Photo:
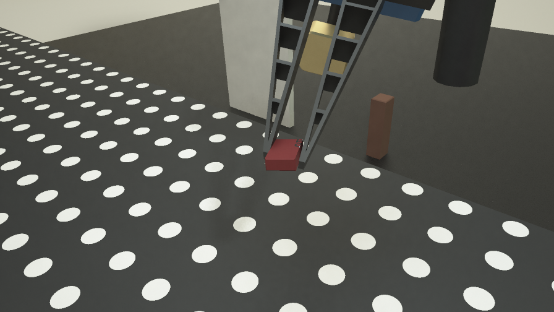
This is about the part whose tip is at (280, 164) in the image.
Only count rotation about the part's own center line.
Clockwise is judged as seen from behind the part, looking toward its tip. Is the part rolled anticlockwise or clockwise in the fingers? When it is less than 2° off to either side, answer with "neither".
clockwise
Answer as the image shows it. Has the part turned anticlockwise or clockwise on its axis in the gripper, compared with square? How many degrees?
16° anticlockwise
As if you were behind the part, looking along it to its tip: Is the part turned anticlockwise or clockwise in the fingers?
clockwise
